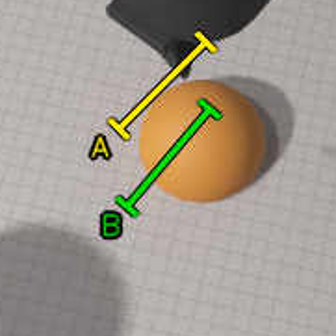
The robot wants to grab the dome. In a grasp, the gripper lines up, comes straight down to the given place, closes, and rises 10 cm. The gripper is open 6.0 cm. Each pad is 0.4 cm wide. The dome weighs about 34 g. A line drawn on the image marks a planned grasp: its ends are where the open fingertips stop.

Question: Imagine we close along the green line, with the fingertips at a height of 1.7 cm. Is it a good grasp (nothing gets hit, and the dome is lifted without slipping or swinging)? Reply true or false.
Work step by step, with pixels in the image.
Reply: Open fingertips: (127, 206) and (209, 109)
Way in: a finger hits the dome at (213, 102).
Answer: false
